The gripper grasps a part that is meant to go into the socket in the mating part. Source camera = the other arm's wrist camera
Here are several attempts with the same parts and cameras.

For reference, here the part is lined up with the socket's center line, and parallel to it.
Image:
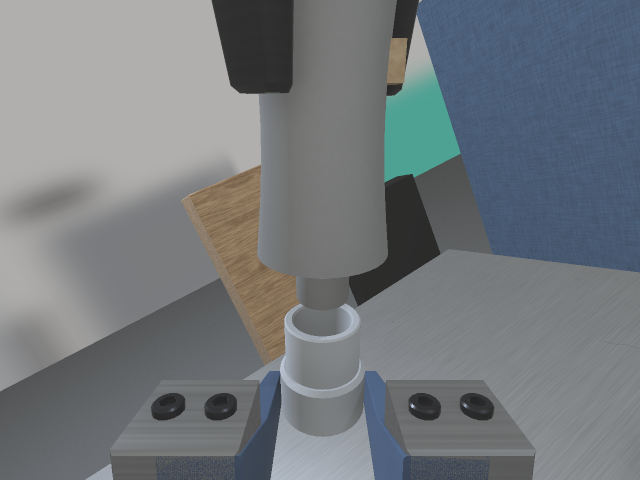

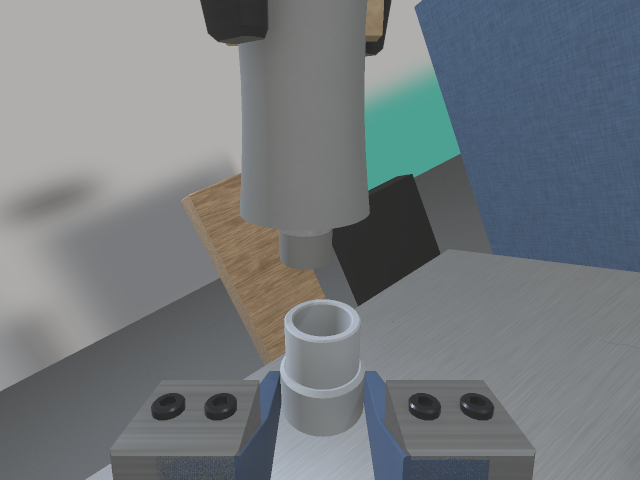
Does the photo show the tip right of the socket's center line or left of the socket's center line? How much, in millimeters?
Left, 3.8 mm
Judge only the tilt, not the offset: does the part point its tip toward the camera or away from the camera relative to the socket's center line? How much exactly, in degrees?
0°
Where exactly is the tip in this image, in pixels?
(306, 259)
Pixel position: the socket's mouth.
(322, 317)
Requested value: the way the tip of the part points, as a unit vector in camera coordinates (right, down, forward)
[0.00, 0.94, 0.34]

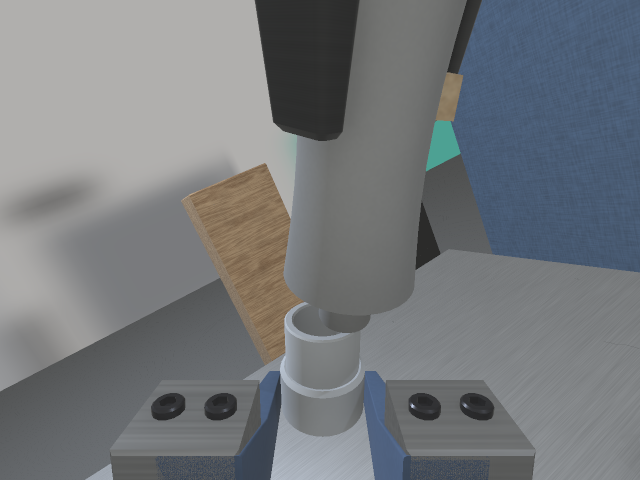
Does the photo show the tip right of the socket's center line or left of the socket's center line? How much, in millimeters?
Right, 5.1 mm
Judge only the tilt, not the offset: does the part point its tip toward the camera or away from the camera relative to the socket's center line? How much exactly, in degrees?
Away, 7°
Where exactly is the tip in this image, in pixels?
(344, 316)
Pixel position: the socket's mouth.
(322, 317)
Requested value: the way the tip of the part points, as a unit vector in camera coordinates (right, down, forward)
[-0.06, 0.89, 0.45]

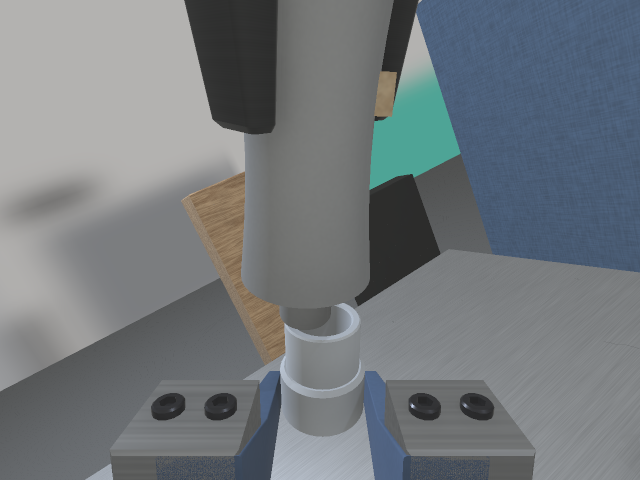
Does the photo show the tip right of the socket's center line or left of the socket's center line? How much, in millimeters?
Left, 4.1 mm
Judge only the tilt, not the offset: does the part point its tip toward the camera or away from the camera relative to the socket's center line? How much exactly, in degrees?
Away, 5°
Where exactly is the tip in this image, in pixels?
(305, 314)
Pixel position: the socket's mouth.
(322, 317)
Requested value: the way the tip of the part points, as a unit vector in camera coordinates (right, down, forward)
[-0.04, 0.91, 0.41]

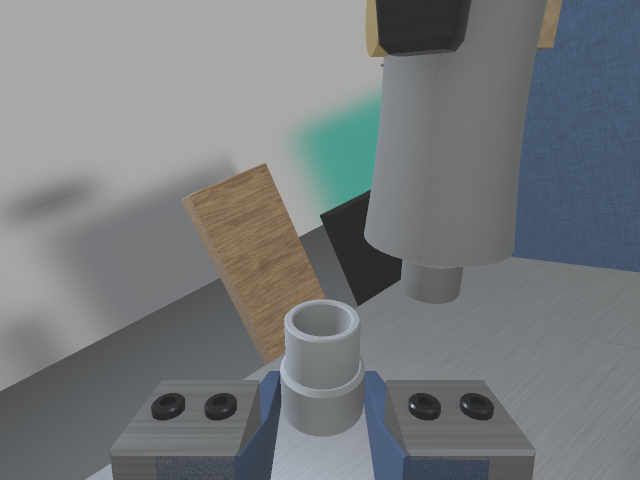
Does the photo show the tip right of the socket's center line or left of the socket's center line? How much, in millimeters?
Right, 23.2 mm
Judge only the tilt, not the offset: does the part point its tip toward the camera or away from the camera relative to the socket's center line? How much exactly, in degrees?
0°
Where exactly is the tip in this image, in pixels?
(429, 289)
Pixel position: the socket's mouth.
(322, 317)
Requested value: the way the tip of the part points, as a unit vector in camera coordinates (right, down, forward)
[0.00, 0.94, 0.34]

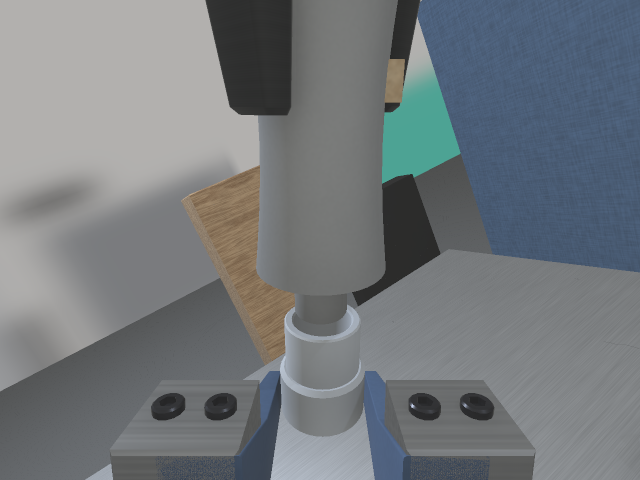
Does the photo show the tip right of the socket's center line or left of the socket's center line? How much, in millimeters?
Left, 0.4 mm
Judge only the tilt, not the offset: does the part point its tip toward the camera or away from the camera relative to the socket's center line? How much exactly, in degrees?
0°
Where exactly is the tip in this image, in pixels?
(320, 310)
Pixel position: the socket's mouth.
(322, 317)
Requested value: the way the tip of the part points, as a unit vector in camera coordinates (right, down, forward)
[0.00, 0.94, 0.34]

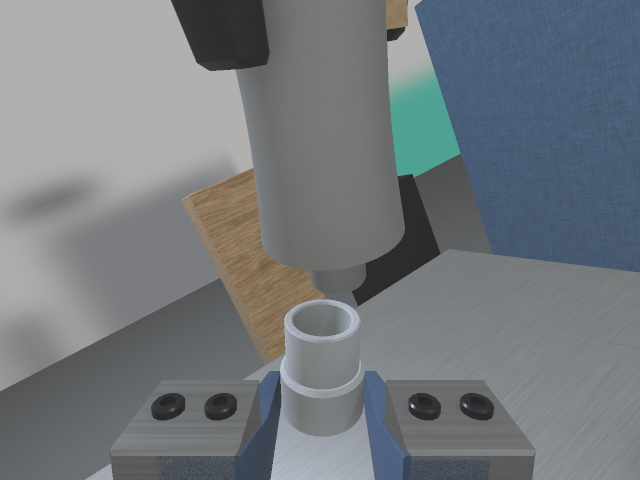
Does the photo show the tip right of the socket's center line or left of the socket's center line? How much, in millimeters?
Right, 3.5 mm
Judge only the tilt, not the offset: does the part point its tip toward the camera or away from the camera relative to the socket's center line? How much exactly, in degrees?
Away, 9°
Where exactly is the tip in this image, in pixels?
(338, 277)
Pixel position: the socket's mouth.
(322, 317)
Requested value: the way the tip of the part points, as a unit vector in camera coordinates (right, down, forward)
[0.12, 0.87, 0.48]
